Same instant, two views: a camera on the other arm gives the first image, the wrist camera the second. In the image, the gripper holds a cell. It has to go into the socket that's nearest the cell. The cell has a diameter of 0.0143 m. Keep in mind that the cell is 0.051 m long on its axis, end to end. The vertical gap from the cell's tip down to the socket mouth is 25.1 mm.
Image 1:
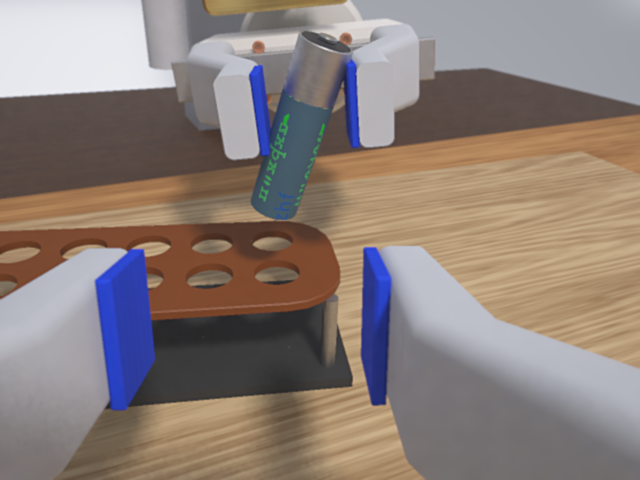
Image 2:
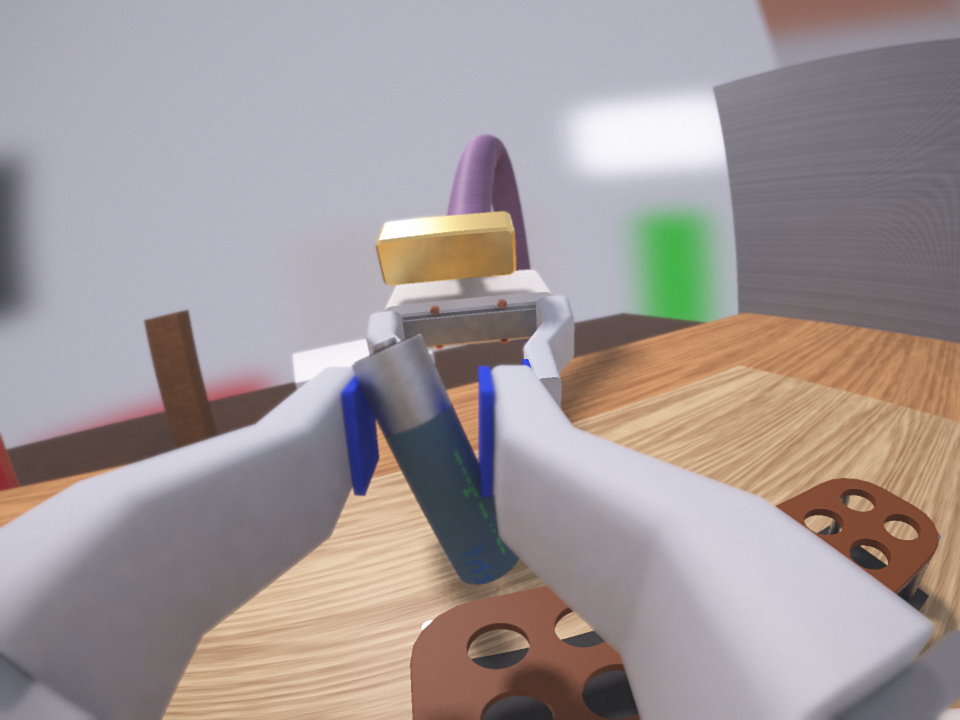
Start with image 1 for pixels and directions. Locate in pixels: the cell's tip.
(273, 207)
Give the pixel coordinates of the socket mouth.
(276, 272)
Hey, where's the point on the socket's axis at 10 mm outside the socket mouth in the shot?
(276, 245)
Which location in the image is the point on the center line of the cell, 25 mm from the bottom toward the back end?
(297, 132)
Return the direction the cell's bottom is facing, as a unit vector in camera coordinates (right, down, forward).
[-0.31, 0.79, 0.53]
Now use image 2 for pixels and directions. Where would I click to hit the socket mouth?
(498, 645)
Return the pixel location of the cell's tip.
(489, 563)
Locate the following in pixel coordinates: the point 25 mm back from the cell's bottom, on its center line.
(440, 466)
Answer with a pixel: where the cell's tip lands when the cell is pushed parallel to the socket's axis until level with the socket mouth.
(500, 635)
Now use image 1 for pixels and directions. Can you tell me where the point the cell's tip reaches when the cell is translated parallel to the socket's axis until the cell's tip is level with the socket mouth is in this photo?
(274, 277)
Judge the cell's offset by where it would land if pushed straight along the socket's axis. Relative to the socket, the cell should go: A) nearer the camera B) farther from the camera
B
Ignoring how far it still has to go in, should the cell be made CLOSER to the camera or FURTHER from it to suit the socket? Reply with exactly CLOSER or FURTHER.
FURTHER
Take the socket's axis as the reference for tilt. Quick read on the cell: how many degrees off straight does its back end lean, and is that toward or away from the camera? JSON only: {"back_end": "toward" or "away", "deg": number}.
{"back_end": "toward", "deg": 7}
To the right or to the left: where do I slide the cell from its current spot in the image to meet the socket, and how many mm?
To the right, 0.9 mm
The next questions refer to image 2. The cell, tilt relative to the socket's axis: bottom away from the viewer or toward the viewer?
toward
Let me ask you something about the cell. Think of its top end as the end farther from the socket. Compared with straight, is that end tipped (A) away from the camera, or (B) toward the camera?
A
